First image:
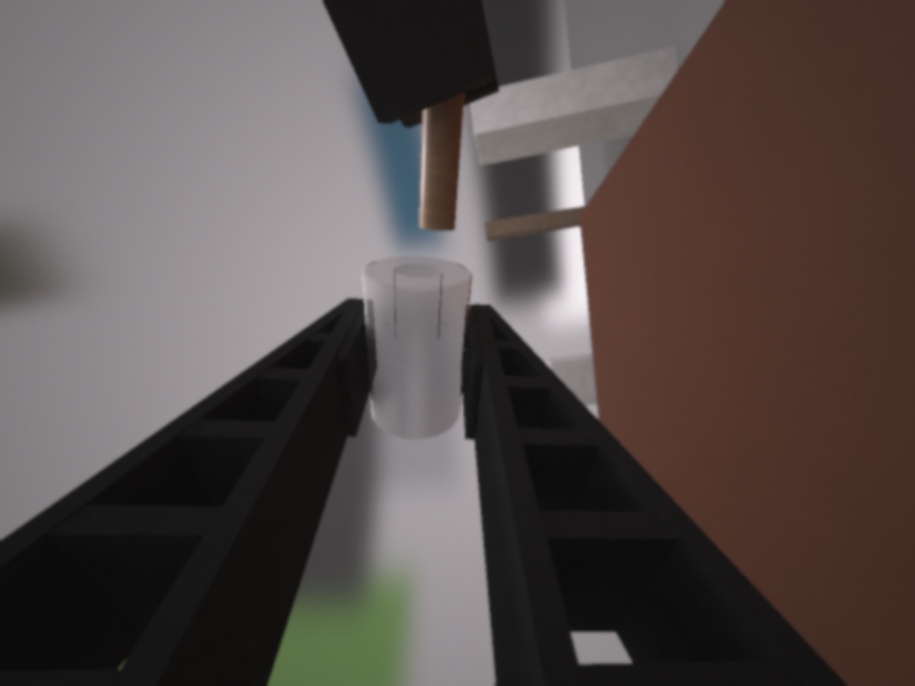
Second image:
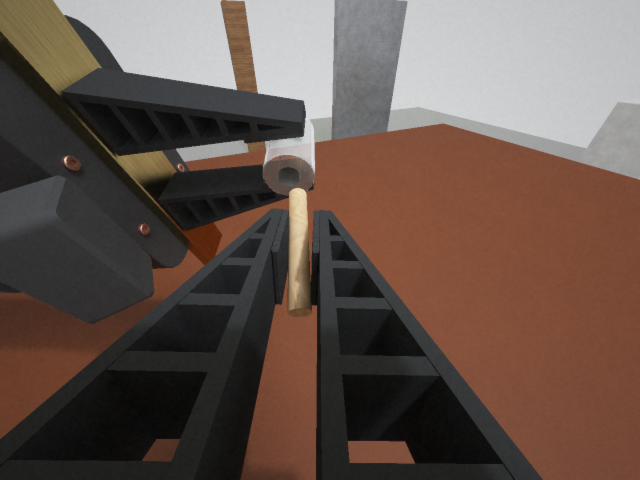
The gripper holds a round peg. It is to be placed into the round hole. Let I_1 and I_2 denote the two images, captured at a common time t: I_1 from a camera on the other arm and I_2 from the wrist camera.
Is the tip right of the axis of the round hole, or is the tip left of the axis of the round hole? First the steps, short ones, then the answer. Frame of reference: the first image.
Tip at (437, 228), round hole at (418, 270)
Gap along the axis ≈ 6.8 mm
Pushed straight in, it lands at (435, 266)
Its miss has a component of 17.3 px right
Scale that way ≈ 5.59 px/mm
Offset = 17.3 / 5.59 = 3.1 mm
=> right
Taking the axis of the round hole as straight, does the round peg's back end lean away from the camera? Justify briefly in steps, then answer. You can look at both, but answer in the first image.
If it were straight, the round peg would be seen about 80° from end-on
It's seen about 82° from end-on
Its back end leans 82 - 80 = 2° away from the camera, so its tip points toward the camera
=> yes
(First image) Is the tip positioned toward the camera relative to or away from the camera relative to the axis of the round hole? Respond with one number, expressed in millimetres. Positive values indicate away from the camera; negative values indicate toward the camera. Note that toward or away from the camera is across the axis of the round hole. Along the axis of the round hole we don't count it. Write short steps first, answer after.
The first image: tip at (437, 228), round hole at (418, 270)
The second image: tip at (297, 194), round hole at (289, 177)
Let g be the gap along the axis, d the offset away from the first image's camera, and s the offset to the right in the first image
s ≈ 3.1 mm
In the first image it looks 7.3 mm out along the axis: 0.96 g + 0.29 d - 0.01 s = 7.3
In the second image it looks 3.6 mm across the axis (right is positive): 0.95 d + 0.33 s = 3.6
Solving: g = 6.8 mm, d = 2.7 mm
=> 2.7
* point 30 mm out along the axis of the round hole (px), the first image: (421, 51)
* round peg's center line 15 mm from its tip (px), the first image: (442, 127)
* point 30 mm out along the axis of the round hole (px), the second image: (283, 242)
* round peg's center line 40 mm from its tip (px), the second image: (299, 301)
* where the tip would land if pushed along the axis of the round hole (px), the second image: (298, 182)
